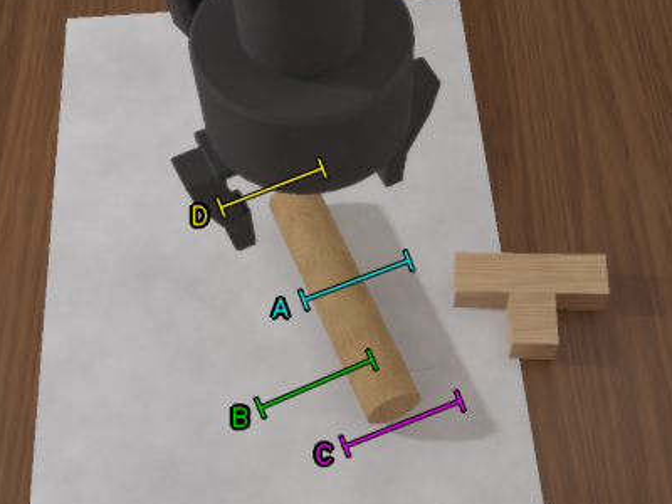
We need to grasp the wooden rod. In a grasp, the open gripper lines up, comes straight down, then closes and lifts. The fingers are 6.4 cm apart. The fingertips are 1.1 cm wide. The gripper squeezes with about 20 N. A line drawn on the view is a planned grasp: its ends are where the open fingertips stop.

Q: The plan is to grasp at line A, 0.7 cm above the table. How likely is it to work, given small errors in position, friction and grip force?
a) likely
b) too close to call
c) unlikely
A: a
